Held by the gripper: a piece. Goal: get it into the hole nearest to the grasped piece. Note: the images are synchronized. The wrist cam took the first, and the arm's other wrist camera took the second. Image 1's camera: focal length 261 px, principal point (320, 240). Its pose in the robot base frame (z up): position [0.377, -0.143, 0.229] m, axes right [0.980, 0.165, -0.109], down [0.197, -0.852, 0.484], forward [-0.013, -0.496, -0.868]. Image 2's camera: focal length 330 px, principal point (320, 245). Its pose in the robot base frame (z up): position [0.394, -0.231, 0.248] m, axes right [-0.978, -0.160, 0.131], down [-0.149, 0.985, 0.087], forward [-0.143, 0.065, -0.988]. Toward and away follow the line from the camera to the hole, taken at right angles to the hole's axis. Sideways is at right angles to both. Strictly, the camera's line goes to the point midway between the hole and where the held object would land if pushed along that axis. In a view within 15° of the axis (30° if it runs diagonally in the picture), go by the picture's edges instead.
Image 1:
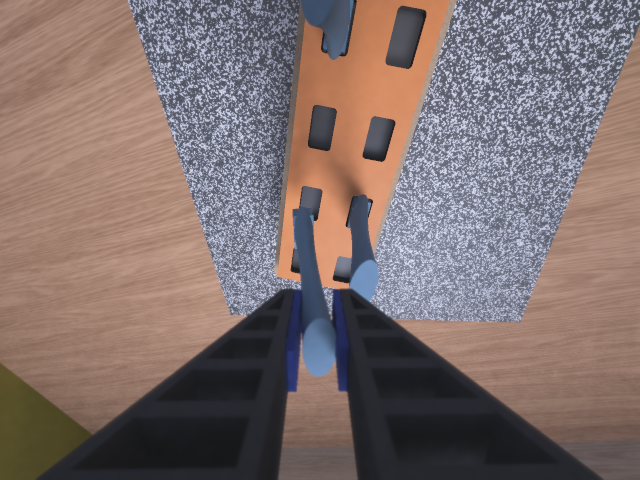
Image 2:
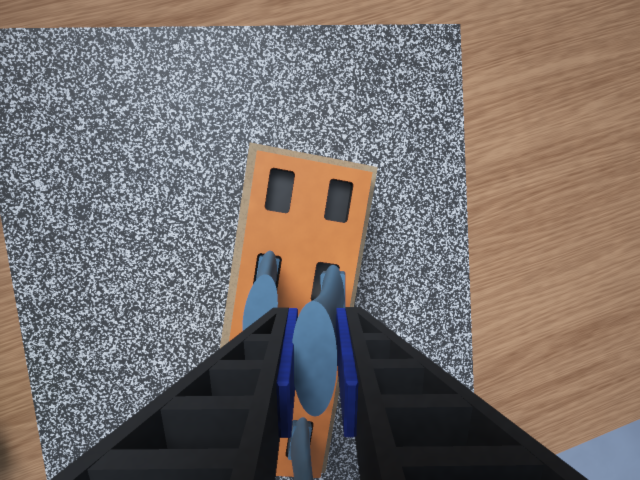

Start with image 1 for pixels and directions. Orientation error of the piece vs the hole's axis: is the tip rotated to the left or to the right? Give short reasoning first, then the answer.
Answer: Tip at (302, 224)
50 mm back along its center line: (311, 292)
If it were straight, that would be at (277, 288)
The difference has a component of 33.2 px to the right
At about 2.96 px/mm, that's 33.2 / 2.96 = 11.2 mm
Its back end leans asin(11.2 / 50) = 13° that way, so its tip points to the left
Answer: left
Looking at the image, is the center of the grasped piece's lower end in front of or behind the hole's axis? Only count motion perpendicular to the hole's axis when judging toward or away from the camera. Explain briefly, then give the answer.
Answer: Image 1: tip at (302, 224), hole at (309, 204)
Image 2: tip at (334, 291), hole at (325, 283)
Let g be the gap along the axis, d the offset away from image 1's camera, and s the offset to the right in image 1
s ≈ 0.2 mm
In image 1 it looks 10.6 mm out along the axis: 0.39 g + 0.92 d = 10.6
In image 2 it looks 5.2 mm out along the axis: 0.24 g - 0.54 d - 0.81 s = 5.2
Solving: g = 24.7 mm, d = 1.0 mm
Answer: behind
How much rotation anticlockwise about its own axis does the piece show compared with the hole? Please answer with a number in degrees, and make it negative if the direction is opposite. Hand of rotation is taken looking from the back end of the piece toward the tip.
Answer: 10
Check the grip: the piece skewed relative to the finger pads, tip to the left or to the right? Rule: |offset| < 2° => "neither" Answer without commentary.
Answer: left
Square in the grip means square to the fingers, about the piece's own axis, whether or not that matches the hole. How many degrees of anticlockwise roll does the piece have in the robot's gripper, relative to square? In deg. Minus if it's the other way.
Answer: 0
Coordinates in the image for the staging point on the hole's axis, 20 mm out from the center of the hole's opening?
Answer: (304, 218)
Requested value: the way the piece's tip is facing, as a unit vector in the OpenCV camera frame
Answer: [-0.12, -0.51, 0.85]
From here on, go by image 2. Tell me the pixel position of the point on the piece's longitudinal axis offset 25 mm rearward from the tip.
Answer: (330, 305)
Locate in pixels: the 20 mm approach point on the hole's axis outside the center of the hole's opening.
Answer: (331, 292)
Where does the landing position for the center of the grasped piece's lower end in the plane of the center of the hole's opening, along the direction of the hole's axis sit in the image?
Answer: (325, 280)
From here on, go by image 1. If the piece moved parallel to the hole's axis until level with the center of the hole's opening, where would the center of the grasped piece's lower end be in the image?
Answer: (309, 205)
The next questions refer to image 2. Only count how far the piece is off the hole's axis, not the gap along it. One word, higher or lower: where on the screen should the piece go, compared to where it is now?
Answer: lower
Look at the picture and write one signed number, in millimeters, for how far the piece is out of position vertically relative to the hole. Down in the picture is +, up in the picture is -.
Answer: -1.2 mm
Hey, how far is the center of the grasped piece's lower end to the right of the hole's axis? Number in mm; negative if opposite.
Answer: 0.2
